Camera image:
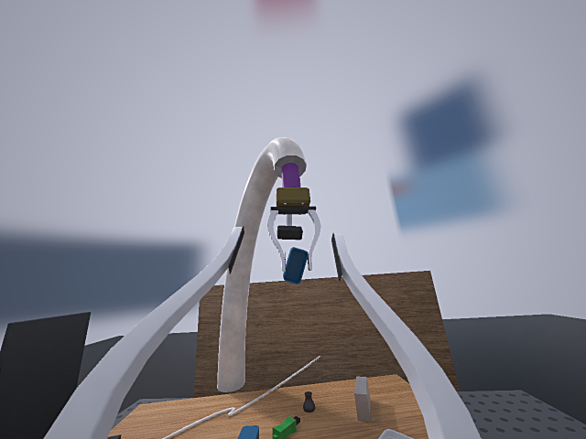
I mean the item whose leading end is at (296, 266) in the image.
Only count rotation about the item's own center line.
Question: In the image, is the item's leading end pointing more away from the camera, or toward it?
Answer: toward
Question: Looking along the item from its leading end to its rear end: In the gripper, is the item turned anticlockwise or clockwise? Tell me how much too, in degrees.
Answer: clockwise, 17 degrees
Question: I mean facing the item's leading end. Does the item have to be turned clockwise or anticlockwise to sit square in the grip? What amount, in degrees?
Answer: anticlockwise, 17 degrees
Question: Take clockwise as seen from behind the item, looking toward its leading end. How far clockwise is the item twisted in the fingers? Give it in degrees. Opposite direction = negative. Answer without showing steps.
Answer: -17
